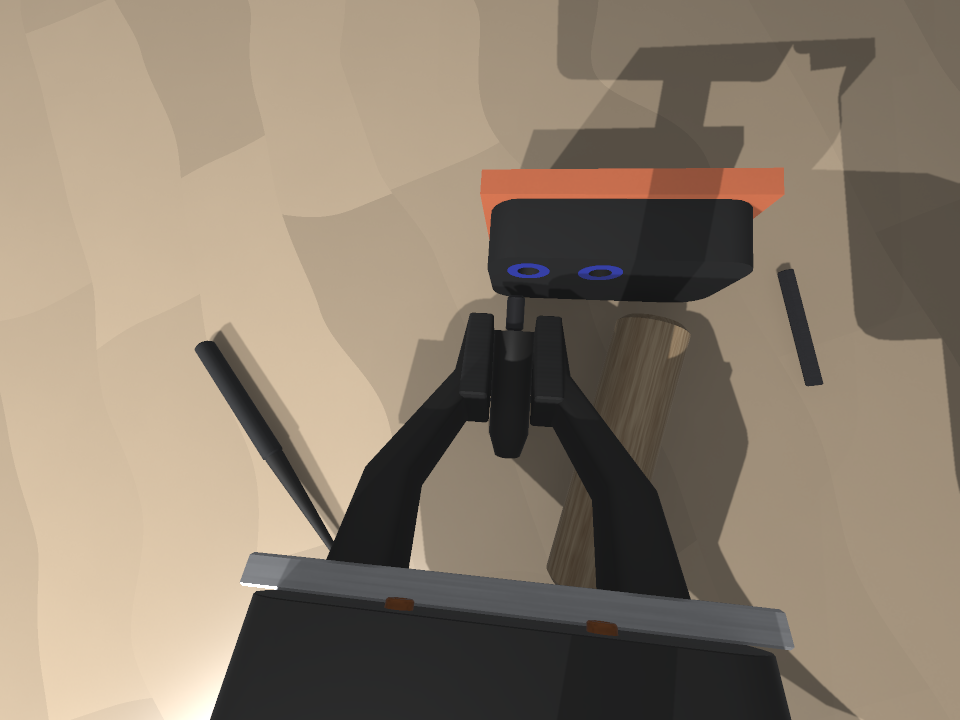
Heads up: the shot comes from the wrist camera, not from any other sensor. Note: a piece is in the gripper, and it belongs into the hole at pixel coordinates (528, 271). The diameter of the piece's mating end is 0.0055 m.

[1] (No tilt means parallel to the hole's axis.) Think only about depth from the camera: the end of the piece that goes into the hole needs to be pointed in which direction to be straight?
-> Away from the camera

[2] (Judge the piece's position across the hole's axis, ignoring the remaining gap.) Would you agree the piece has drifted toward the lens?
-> No

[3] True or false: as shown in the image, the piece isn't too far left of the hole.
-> False
